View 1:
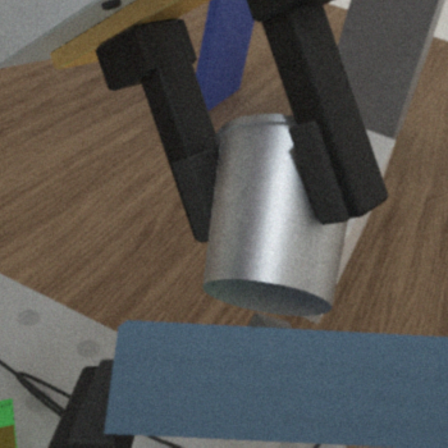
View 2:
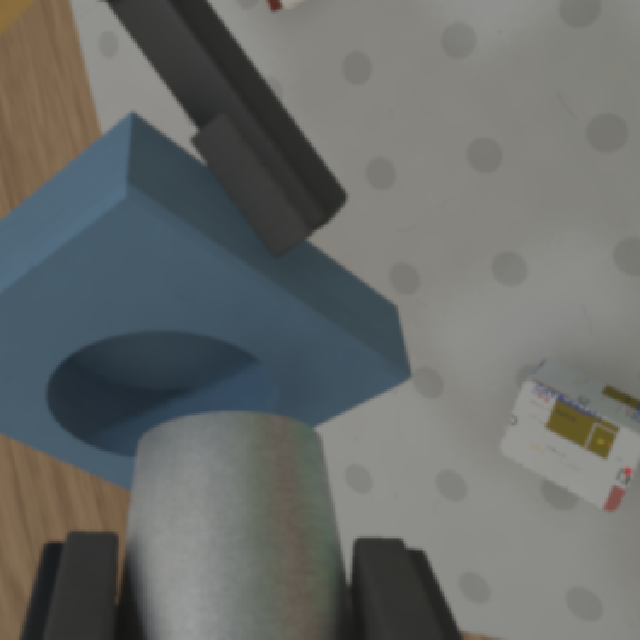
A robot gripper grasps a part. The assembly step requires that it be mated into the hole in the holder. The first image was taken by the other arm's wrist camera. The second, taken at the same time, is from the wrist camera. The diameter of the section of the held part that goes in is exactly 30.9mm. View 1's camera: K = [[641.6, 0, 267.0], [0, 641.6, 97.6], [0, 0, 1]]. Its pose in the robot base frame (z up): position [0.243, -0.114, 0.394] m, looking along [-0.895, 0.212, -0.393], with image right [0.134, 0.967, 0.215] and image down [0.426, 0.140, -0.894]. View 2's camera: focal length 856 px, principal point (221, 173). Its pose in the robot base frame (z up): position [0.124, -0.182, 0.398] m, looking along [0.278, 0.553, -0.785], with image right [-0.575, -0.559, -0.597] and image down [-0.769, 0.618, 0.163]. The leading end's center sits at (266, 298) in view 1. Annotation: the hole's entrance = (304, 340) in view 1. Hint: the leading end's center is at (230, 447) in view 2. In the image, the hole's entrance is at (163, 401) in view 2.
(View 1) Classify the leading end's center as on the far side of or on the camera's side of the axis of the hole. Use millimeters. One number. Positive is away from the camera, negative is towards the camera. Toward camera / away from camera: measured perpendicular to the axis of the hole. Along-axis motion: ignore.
7.3
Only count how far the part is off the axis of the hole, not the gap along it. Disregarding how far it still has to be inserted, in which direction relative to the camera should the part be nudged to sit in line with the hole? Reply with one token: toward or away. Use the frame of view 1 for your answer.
toward
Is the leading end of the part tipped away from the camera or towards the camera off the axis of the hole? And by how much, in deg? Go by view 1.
7° towards
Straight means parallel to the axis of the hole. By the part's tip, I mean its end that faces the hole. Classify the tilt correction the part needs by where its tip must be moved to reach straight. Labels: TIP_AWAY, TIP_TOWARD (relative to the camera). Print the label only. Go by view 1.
TIP_AWAY
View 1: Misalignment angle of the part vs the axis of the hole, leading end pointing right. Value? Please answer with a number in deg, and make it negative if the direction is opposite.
-6
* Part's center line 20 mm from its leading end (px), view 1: (279, 218)
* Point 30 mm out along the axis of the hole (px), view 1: (307, 206)
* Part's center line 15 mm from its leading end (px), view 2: (232, 542)
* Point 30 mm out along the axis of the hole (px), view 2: (157, 576)
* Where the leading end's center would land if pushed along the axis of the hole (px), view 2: (228, 399)
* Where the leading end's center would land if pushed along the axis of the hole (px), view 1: (264, 340)
